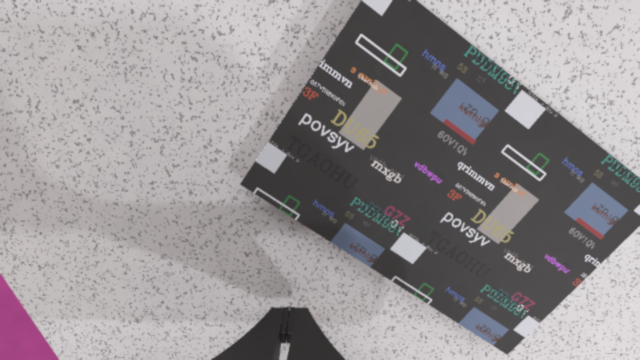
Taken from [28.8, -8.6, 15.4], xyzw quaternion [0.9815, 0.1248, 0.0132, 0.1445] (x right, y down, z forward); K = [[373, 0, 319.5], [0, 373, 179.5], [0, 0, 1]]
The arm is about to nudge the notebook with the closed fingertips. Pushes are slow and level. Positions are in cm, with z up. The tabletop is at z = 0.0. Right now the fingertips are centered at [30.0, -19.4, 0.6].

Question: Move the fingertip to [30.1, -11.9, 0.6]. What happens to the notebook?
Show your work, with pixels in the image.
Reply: The push goes from [290, 311] to [335, 159].
In the image, it goes mostly up.
The center of mass is at [448, 187].
The push's line passes left of the center of mass.
Pushing up, left of the center of mass, turns it clockwise.
Answer: It slides, and turns clockwise by about 20° (seen from above).
